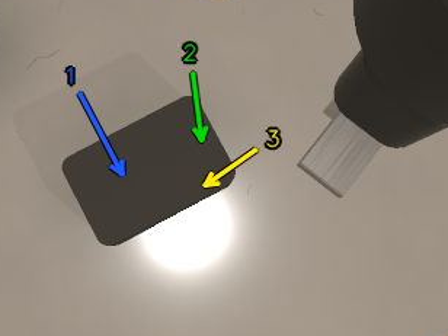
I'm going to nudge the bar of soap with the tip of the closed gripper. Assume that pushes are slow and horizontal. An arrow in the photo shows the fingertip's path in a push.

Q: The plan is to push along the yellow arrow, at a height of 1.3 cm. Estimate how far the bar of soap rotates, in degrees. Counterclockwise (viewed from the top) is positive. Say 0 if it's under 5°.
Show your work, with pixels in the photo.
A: The push goes from (255, 149) to (205, 185).
In the photo, it goes mostly left.
The center of mass is at (150, 172).
The push's line passes below the center of mass.
Pushing left, below the center of mass, turns it clockwise.
Answer: -14
